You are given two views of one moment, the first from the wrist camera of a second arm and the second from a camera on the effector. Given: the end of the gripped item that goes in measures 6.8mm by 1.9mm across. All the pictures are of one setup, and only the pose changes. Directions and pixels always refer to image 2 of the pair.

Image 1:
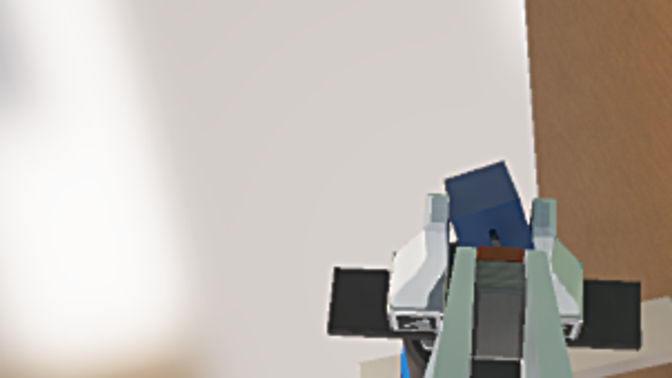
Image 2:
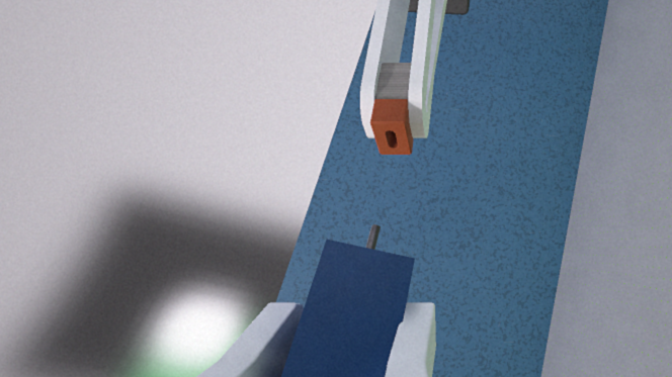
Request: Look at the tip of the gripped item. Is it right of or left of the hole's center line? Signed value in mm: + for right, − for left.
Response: -0.8

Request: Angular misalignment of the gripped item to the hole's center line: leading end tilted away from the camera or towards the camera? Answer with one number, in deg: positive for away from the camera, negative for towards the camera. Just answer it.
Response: -3

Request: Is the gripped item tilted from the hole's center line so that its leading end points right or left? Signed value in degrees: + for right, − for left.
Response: 5

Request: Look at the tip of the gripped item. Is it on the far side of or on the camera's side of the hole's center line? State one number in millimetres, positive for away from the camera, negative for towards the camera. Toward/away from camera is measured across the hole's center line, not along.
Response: -3.7
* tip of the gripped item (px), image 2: (374, 230)
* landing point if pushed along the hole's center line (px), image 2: (390, 130)

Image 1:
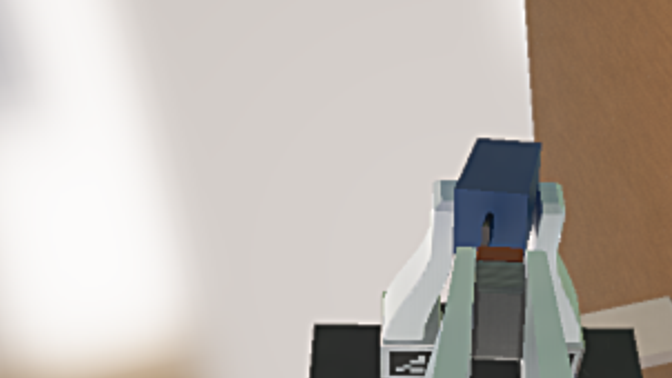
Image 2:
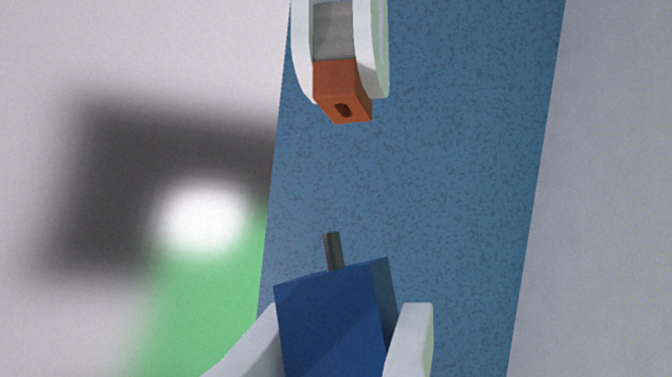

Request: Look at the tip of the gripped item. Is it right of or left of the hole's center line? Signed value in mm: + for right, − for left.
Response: -2.9

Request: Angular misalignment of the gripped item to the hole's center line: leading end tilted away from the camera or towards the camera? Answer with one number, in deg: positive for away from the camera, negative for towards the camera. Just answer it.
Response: -5

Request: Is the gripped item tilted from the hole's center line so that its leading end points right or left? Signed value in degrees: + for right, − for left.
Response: -9

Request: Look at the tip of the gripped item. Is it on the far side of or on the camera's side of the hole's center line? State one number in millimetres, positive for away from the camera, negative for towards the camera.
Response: 1.1
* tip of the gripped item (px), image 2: (330, 232)
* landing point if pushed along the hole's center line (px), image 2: (330, 112)

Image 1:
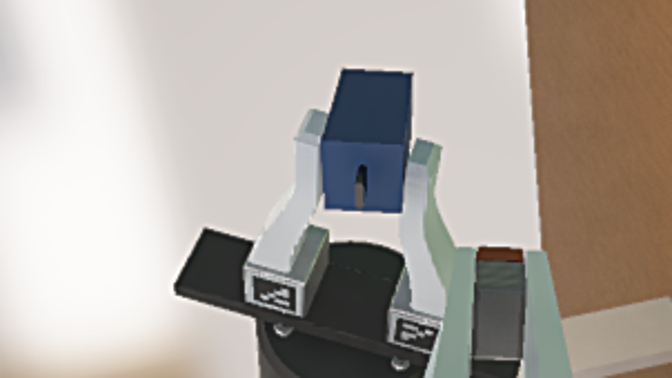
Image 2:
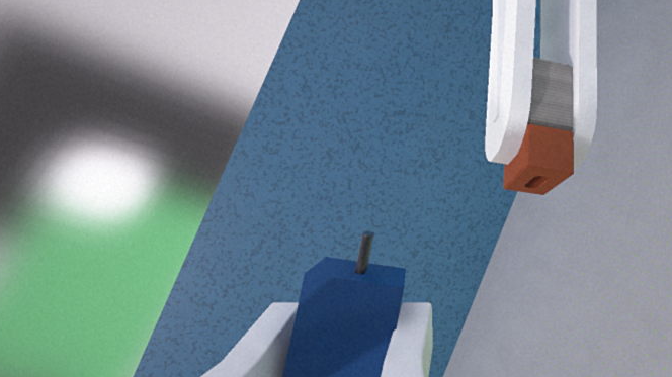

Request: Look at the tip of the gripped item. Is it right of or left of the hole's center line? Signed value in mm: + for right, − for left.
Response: -31.5

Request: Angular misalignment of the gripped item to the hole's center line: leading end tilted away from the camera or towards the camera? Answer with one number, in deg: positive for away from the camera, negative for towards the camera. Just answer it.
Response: -16

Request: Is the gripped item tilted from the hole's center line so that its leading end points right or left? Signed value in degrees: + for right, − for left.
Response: 4

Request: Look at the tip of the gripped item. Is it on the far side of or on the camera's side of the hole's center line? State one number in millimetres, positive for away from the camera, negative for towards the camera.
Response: 8.7
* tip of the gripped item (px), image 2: (368, 233)
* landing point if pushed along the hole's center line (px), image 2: (378, 180)

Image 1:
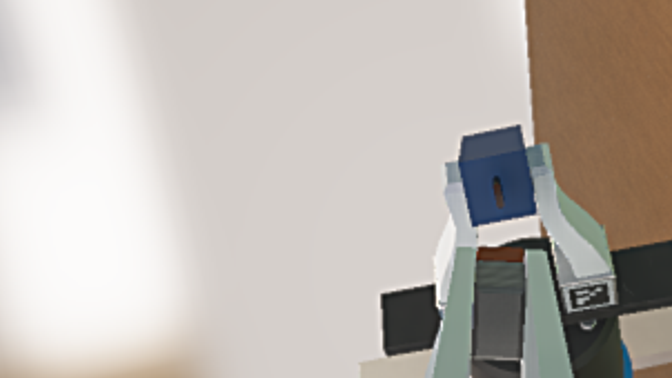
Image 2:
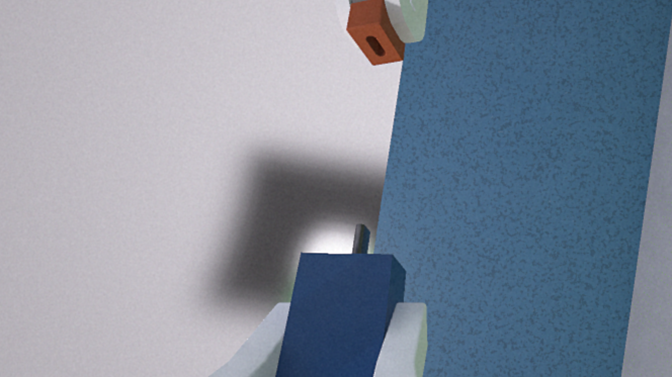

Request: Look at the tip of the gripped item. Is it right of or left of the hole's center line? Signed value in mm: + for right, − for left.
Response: 2.4

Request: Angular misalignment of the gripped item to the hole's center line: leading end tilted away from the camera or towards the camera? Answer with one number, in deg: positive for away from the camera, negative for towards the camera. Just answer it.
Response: 1

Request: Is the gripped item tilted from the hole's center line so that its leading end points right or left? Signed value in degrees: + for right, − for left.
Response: 1

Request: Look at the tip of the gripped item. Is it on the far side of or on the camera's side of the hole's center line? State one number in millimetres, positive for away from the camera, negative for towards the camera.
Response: 4.7
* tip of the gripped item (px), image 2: (363, 228)
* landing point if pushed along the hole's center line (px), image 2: (384, 60)

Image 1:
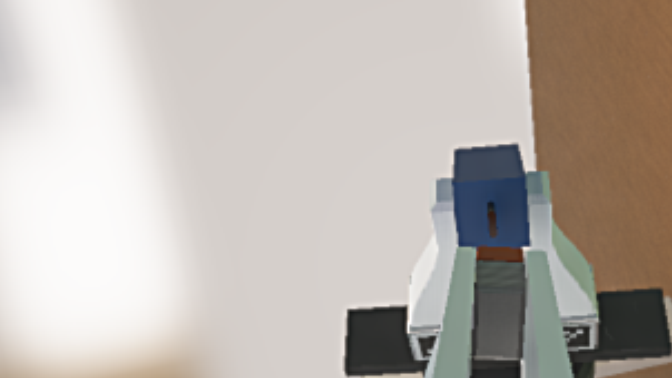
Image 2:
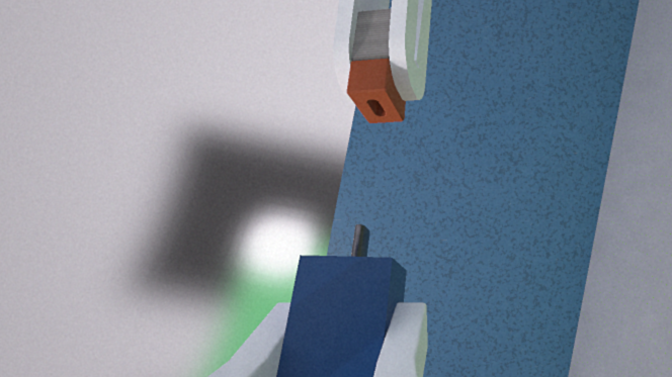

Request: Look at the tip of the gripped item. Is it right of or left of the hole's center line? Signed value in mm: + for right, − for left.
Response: -0.2

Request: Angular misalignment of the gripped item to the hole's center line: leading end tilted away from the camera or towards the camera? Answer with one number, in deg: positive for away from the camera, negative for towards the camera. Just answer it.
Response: -1

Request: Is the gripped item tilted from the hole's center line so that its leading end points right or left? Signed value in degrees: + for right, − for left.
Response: 1

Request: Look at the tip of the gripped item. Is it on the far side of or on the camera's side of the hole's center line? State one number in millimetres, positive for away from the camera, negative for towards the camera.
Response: 3.7
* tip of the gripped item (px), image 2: (363, 228)
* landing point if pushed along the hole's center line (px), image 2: (375, 116)
